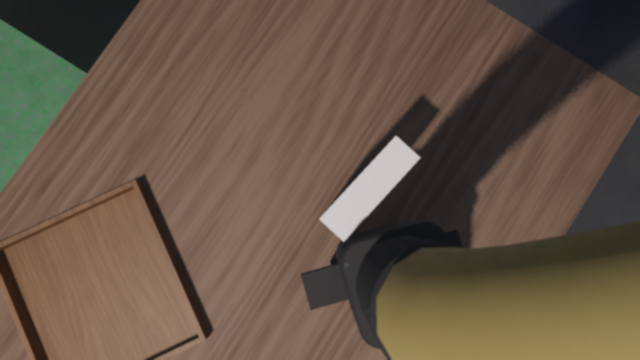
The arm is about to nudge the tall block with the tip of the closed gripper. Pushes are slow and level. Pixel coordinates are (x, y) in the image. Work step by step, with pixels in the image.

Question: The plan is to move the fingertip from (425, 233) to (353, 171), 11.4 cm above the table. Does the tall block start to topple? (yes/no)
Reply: Center of mass: (360, 194)
The push is 11.4 cm up, and the edge of the base is 0.9 cm past the center of mass.
Tipping takes table friction over about 0.1, and most tables have more.
Answer: yes
